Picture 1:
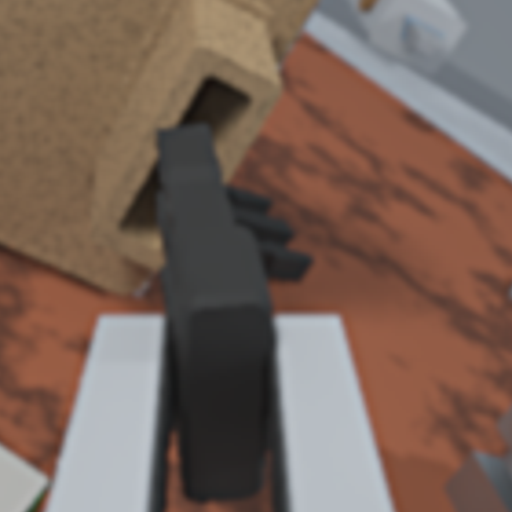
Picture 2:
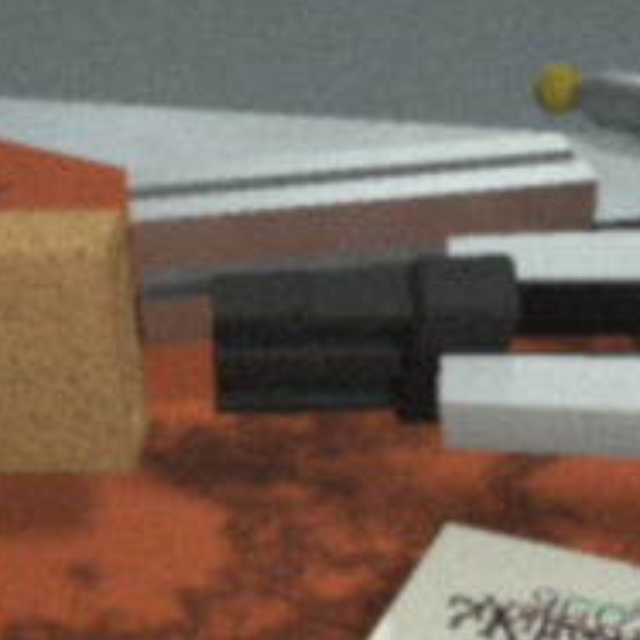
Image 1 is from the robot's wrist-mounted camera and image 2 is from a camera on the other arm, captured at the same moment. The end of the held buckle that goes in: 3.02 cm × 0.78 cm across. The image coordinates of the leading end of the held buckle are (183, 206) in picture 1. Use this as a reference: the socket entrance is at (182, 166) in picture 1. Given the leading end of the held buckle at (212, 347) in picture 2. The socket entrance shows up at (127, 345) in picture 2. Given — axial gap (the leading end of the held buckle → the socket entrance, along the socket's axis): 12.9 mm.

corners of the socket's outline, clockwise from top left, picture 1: (206, 71), (255, 96), (161, 252), (114, 231)
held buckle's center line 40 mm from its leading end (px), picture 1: (221, 389)
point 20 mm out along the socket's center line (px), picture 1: (185, 226)
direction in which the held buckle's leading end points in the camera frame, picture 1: [-0.14, -0.62, 0.78]
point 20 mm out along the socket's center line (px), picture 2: (259, 344)
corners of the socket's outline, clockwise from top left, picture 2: (121, 237), (143, 419), (133, 447), (109, 262)
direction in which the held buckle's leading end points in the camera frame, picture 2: [-1.00, 0.02, -0.07]
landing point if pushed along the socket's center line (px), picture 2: (127, 347)
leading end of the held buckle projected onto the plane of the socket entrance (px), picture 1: (181, 168)
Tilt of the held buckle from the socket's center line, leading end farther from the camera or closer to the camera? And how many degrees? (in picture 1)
closer, 7°
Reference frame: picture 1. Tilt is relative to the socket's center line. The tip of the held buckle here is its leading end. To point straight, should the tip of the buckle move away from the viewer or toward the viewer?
away
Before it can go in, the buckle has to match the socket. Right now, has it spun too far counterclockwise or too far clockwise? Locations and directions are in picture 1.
counterclockwise
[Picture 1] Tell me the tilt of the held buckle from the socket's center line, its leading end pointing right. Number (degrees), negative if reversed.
-5
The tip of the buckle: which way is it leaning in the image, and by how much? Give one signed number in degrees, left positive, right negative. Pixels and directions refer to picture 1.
5°
